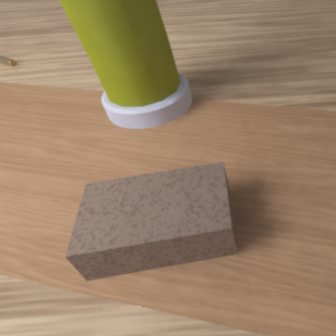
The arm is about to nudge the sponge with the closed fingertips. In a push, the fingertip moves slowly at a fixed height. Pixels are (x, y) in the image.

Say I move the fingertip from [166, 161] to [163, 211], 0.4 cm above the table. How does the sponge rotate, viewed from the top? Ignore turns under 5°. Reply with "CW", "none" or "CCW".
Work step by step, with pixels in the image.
In the image, it goes mostly down.
The center of mass is at [159, 217]. Projected to the push's height, it's at [163, 226].
The push's line passes through the center of mass.
Pushing down, through the center of mass, slides it with almost no turn.
Answer: none
